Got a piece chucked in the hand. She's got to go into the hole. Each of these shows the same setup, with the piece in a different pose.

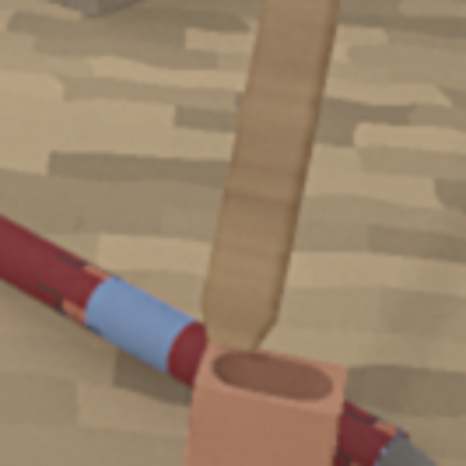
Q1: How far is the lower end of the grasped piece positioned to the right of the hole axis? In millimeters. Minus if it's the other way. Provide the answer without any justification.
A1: -5.2
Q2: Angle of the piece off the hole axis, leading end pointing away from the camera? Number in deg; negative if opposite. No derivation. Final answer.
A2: -29
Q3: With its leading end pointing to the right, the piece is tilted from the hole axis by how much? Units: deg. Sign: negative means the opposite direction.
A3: -4
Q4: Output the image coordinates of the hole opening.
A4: [272, 376]
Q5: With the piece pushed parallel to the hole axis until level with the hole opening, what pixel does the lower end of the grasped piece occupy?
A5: [229, 366]
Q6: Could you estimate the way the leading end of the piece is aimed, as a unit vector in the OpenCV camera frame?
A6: [-0.21, 0.97, -0.11]
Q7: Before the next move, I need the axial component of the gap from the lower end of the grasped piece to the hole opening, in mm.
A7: 2.8 mm

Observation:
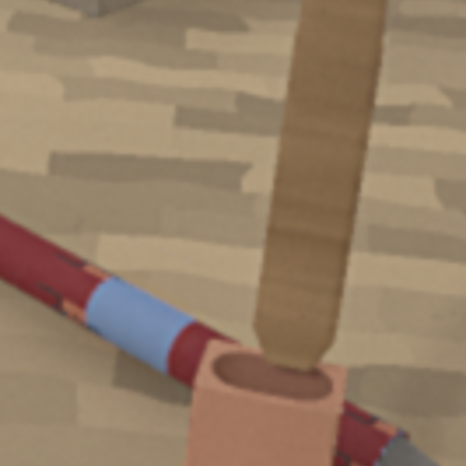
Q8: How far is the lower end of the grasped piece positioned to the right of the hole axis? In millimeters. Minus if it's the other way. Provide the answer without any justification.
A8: +1.7
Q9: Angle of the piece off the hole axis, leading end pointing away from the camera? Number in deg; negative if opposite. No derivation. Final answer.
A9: 0
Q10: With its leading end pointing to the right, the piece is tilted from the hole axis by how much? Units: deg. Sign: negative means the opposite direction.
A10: 0
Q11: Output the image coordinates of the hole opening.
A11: [272, 376]
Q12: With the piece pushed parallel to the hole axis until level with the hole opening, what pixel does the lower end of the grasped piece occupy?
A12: [286, 379]
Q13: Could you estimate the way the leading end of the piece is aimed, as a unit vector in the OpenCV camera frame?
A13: [-0.09, 0.92, 0.38]
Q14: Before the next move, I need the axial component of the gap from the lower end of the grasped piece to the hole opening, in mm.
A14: 2.4 mm
